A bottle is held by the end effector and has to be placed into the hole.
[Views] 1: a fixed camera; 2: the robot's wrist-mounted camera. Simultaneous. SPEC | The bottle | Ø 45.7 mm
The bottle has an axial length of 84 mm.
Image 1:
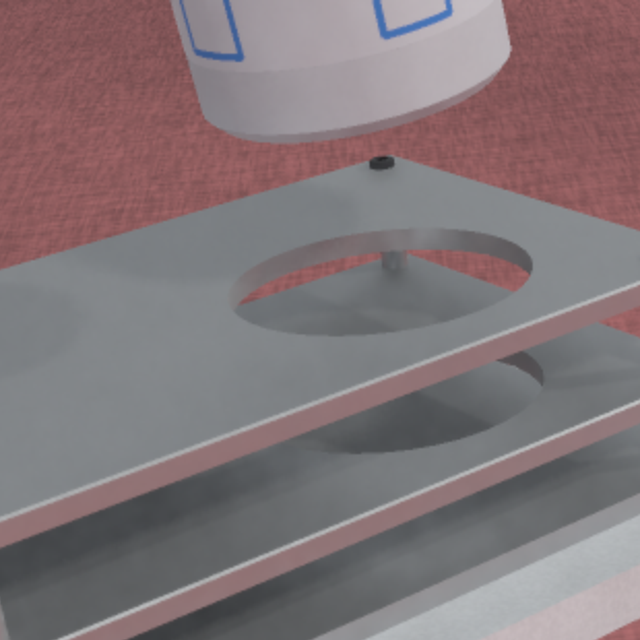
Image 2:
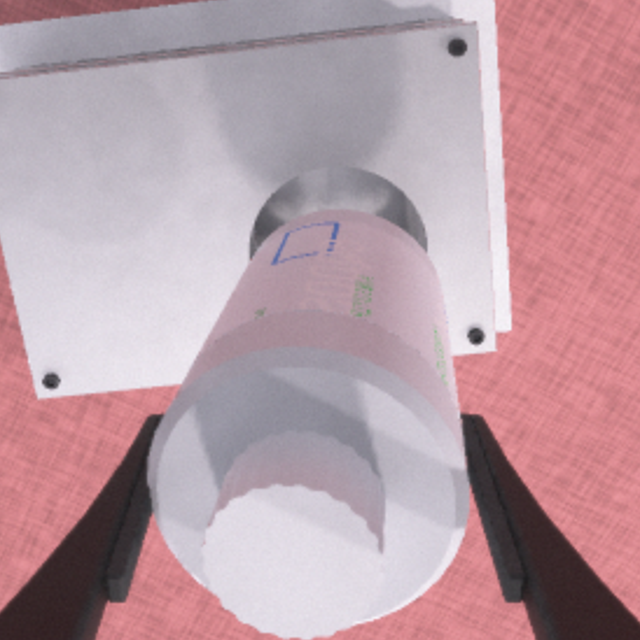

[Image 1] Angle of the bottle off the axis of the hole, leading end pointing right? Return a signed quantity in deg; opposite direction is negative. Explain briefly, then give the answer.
Leading end at (359, 89)
10 mm back along its center line: (343, 21)
If it were straight, that would be at (350, 20)
The difference has a component of 6.8 px left
At about 7.02 px/mm, that's 6.8 / 7.02 = 1.0 mm
Its rear end leans asin(1.0 / 10) = 6° that way, so its leading end points right
Answer: 6
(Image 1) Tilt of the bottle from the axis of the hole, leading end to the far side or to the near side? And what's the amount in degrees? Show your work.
If it were straight, the bottle would be seen about 76° from end-on
It's seen about 74° from end-on
Its rear end leans 76 - 74 = 2° to the near side, so its leading end points to the far side
Answer: Far side, 2 deg
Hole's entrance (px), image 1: (380, 278)
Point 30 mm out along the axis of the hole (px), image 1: (353, 83)
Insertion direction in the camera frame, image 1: [0.07, 0.87, 0.49]
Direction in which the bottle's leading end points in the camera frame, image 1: [0.16, 0.83, 0.53]
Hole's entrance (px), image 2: (338, 253)
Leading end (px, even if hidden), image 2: (341, 303)
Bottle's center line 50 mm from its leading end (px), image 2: (319, 419)
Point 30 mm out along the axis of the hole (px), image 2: (342, 297)
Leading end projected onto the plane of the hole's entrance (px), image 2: (338, 259)
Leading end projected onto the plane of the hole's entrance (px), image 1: (386, 281)
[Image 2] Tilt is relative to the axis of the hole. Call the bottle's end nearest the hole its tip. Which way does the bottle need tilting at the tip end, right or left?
Left
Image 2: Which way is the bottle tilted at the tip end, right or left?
Right
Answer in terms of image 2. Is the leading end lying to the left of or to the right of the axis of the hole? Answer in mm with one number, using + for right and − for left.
-0.2
